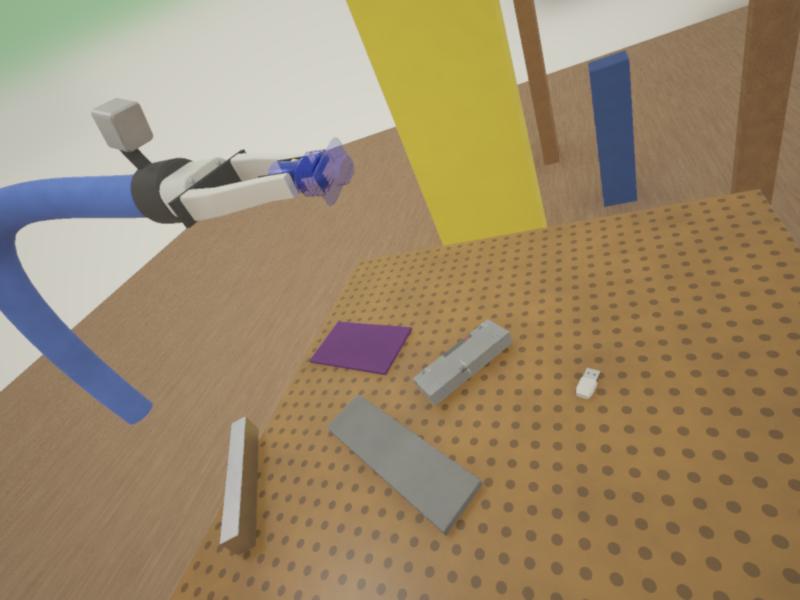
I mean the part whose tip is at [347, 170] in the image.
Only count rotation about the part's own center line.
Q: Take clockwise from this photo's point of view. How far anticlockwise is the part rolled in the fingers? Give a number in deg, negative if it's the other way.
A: 15

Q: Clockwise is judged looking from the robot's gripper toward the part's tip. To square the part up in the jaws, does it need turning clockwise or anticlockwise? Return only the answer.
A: anticlockwise

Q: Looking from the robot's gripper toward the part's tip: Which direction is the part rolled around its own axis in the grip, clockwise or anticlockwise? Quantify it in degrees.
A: clockwise, 15°
